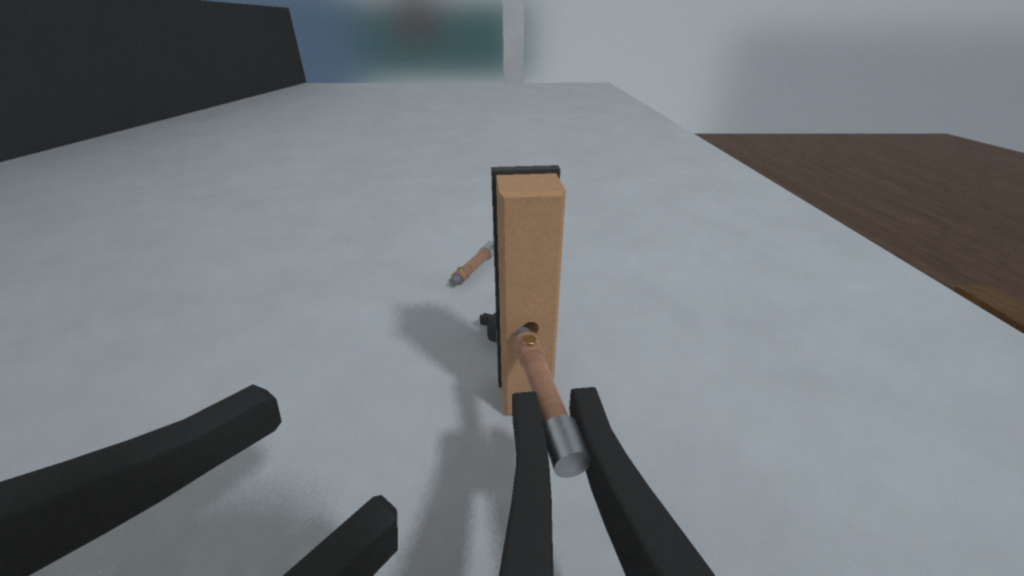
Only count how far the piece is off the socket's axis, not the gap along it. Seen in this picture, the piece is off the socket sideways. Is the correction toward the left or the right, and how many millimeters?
Toward the right, 3.4 mm
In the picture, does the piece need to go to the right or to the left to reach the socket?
It needs to go to the right.
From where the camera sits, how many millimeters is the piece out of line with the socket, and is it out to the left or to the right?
3.4 mm, to the left
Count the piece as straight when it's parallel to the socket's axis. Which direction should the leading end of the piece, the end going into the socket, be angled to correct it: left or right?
right
